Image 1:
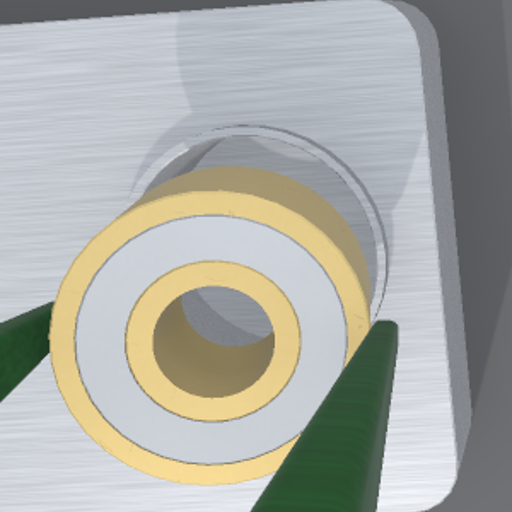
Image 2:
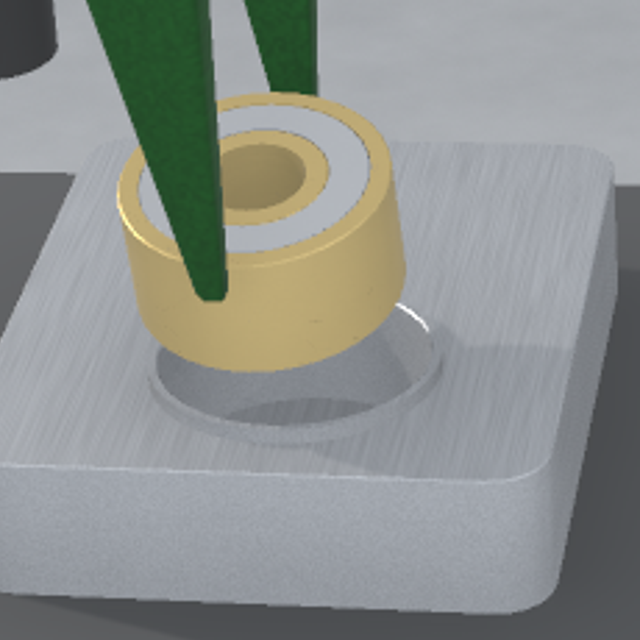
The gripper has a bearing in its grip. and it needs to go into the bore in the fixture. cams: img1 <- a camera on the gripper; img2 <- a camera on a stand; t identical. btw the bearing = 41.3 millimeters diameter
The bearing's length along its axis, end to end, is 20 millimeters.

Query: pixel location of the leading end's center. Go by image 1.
[235, 297]

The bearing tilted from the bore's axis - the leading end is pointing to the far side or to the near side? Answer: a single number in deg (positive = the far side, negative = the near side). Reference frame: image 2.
11

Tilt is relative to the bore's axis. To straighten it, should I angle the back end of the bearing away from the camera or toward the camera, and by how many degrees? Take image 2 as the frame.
Away from the camera, 11 degrees

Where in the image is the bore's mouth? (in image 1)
[251, 261]

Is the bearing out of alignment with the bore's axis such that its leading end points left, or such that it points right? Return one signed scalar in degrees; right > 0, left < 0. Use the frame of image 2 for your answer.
4

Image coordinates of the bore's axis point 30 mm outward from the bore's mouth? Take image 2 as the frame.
[281, 180]

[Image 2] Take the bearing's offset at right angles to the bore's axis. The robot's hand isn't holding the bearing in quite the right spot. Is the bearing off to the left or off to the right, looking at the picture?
It's off to the left.

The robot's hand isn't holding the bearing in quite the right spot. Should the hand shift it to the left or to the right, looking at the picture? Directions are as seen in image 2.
It should shift it to the right.

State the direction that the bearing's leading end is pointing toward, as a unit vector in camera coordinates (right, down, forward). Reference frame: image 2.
[0.14, 0.79, 0.60]

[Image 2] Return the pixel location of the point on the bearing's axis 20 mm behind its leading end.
[254, 179]

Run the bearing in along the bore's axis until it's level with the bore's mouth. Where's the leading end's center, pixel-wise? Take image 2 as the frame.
[276, 358]

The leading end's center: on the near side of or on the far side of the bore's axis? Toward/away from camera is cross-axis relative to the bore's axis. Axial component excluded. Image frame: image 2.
near side

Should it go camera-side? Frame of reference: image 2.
No.

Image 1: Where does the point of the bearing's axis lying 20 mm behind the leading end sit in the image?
[214, 341]

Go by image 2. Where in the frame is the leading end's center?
[270, 280]

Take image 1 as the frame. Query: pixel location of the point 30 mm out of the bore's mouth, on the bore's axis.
[178, 316]

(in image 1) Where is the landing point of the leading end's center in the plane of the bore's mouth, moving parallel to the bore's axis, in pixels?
[263, 274]

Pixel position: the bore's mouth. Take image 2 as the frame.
[294, 353]
